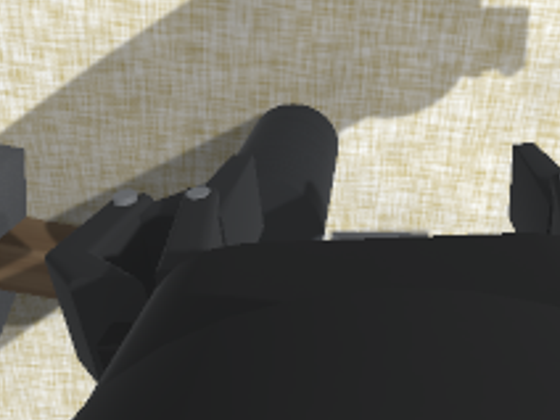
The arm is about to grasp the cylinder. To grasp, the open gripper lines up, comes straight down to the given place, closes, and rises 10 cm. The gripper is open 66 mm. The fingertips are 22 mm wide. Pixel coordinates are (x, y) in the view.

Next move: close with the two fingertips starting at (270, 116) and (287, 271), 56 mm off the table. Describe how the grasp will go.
It's held firmly, and lifts cleanly.
